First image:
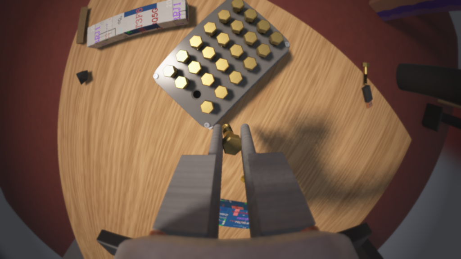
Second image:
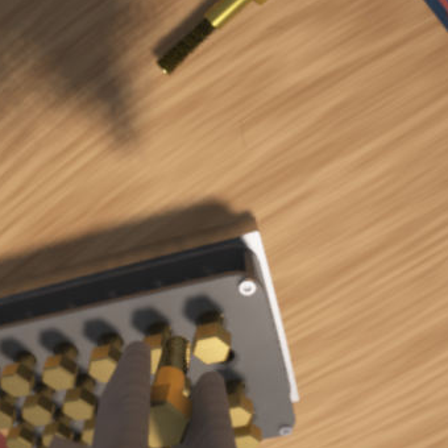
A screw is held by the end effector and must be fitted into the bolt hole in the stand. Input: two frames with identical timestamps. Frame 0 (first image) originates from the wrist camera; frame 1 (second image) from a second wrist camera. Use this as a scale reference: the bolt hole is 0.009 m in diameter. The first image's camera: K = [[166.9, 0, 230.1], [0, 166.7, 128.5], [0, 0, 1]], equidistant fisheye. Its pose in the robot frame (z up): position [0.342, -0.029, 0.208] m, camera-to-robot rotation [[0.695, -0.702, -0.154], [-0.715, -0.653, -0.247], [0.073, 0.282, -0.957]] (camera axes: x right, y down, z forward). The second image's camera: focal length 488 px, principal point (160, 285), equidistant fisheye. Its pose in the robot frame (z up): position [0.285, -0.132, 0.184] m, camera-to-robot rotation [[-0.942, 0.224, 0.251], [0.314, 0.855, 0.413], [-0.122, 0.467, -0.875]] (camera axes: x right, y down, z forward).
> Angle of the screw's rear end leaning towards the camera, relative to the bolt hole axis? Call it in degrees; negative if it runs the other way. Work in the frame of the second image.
11
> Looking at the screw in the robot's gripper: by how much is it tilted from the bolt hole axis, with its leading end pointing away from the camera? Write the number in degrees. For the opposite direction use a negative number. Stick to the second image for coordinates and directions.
11
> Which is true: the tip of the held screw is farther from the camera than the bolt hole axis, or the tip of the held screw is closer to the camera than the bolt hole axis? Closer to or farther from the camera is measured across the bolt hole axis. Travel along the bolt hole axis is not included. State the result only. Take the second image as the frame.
closer
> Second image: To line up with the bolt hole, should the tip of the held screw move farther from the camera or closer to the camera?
farther
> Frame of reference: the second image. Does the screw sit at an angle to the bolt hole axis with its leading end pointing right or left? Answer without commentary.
right
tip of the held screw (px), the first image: (226, 127)
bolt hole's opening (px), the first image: (196, 94)
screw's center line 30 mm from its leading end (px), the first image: (231, 143)
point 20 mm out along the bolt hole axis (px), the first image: (192, 94)
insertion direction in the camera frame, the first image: [0.00, -0.21, 0.98]
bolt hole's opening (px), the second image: (223, 357)
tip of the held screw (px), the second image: (177, 346)
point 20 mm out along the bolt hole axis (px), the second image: (224, 394)
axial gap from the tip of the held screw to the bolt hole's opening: 40.8 mm
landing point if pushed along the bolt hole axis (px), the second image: (184, 269)
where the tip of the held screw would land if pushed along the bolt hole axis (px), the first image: (227, 120)
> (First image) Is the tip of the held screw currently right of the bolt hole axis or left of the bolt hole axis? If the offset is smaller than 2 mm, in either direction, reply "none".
right
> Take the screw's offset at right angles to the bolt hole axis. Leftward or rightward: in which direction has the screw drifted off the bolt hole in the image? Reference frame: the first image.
Rightward
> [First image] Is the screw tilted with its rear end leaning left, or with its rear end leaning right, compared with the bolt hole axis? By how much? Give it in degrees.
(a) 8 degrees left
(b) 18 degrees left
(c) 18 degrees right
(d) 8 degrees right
d
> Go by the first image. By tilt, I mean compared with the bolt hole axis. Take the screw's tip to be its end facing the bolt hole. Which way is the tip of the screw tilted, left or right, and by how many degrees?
Left, 8 degrees
